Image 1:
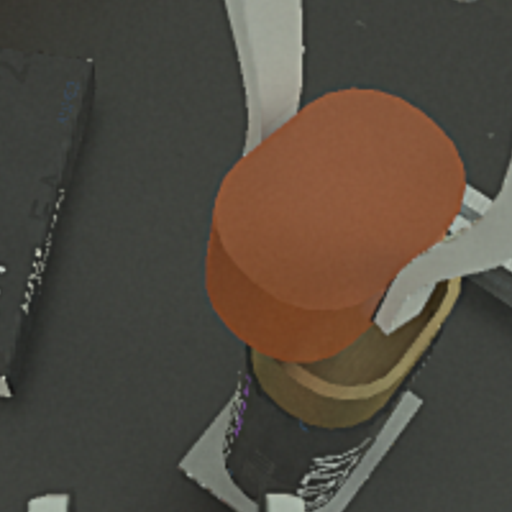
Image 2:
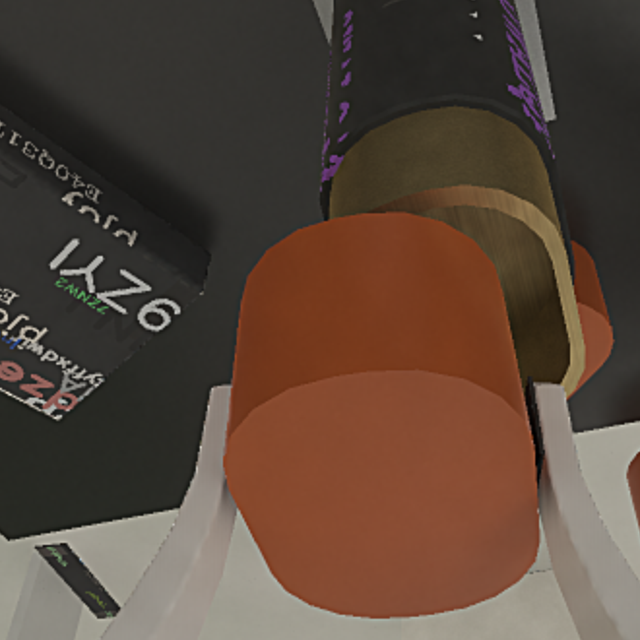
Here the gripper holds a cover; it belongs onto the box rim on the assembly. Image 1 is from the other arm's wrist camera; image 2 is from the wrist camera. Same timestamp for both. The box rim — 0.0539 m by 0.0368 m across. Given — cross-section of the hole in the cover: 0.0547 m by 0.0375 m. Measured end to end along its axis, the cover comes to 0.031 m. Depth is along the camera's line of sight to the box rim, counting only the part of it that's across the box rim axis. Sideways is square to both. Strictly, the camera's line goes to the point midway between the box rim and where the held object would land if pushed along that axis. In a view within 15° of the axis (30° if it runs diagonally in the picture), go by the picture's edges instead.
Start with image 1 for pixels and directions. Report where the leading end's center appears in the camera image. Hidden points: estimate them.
(320, 256)

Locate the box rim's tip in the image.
(362, 295)

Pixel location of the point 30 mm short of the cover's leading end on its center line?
(343, 194)

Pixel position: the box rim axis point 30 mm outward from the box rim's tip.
(387, 235)

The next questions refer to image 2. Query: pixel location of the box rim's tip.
(461, 328)

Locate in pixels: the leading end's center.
(383, 359)

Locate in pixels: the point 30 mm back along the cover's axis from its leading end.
(391, 512)

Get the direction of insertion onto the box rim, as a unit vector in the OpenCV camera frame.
[0.00, -0.74, 0.67]

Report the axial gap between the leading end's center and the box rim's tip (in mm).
3.2 mm

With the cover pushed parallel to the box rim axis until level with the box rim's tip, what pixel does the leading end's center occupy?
(383, 345)

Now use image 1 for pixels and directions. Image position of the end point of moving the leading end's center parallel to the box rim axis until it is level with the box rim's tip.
(318, 262)

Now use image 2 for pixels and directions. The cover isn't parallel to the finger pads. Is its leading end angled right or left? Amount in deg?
Left, 2 deg

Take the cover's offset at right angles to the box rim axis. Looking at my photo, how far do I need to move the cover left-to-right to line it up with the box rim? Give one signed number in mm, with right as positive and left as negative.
+12.7 mm

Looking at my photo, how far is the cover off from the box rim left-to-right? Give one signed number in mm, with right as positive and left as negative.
-12.7 mm

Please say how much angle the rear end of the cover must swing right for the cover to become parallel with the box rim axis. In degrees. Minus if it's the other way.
-2

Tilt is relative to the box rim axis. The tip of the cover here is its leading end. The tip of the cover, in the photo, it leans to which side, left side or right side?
left

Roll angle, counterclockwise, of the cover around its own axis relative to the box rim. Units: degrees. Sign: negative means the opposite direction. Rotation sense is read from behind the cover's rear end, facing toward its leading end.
-8

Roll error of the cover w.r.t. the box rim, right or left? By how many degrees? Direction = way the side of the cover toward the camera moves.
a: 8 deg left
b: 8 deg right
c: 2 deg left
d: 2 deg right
b

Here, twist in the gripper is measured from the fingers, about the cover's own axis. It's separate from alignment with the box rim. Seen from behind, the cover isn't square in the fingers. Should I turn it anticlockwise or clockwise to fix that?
clockwise

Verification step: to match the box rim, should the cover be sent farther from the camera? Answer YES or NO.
NO

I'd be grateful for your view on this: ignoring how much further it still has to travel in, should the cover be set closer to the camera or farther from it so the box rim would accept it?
closer

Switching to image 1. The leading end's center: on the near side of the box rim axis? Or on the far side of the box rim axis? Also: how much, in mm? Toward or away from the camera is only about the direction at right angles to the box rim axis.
Far side, 4.0 mm

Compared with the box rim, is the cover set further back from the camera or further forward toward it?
Further back
